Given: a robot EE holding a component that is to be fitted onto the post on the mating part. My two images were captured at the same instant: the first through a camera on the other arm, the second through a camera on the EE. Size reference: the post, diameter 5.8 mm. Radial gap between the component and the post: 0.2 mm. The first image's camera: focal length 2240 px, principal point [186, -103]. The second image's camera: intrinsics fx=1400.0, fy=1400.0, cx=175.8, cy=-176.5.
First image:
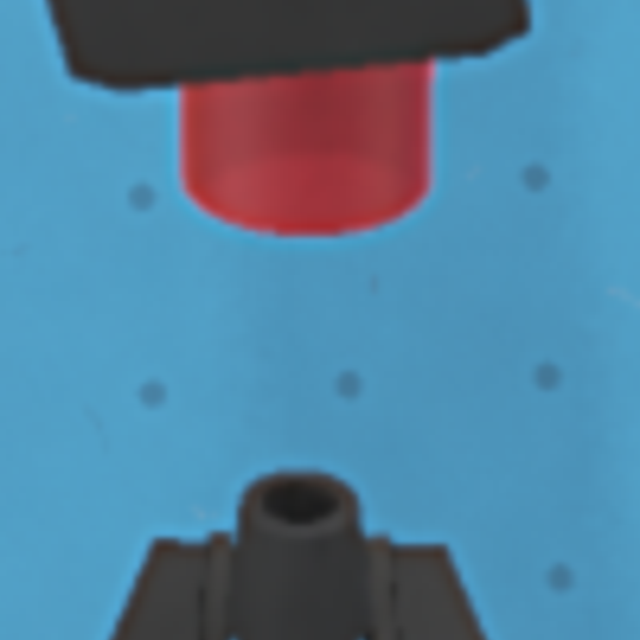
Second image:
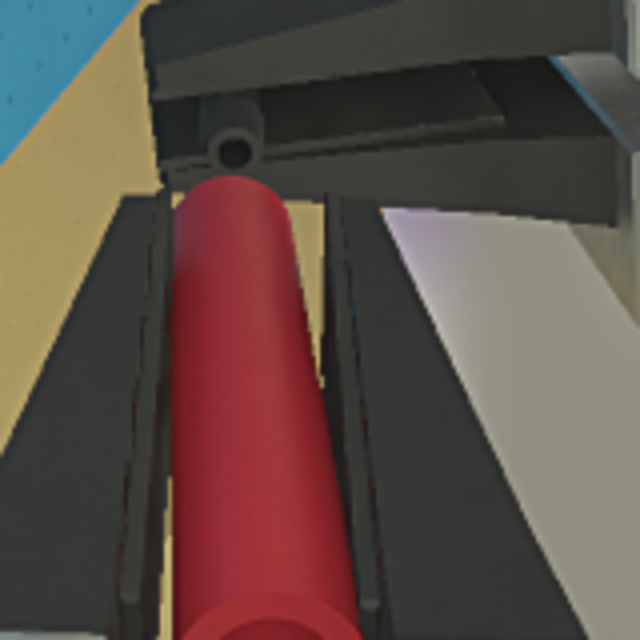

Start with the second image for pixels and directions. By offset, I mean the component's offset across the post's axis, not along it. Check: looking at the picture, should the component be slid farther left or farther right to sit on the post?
Farther right
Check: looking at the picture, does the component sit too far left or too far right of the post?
Too far left
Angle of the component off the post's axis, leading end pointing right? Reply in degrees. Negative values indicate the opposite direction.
1
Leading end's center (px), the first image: [305, 186]
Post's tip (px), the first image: [299, 502]
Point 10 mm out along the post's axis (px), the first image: [300, 262]
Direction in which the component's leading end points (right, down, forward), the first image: [0.01, 0.96, 0.29]
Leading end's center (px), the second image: [230, 230]
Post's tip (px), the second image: [234, 153]
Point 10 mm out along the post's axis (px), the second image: [243, 214]
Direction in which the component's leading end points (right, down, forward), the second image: [-0.01, -0.23, 0.97]
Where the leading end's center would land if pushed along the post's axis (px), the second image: [220, 152]
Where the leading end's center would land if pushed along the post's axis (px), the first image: [303, 485]
